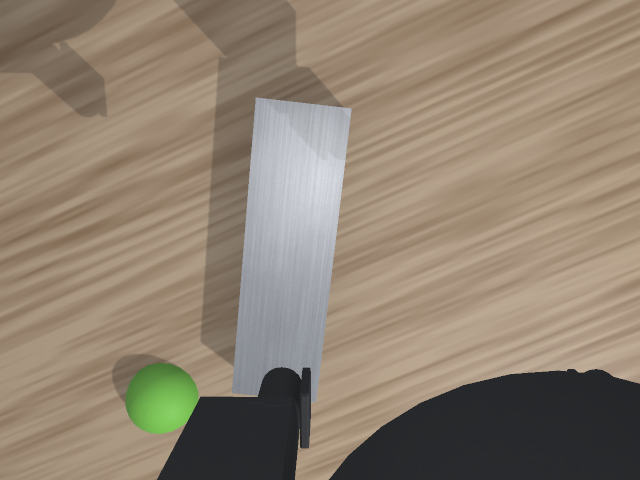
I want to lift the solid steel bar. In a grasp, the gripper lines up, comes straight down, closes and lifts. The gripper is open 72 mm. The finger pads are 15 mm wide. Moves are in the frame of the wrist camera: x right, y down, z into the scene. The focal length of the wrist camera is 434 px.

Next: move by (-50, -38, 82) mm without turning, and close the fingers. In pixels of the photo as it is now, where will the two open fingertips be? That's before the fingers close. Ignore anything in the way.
(208, 251) and (360, 251)

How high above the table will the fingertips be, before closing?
11 mm

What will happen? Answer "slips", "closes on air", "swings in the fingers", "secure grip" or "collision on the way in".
secure grip
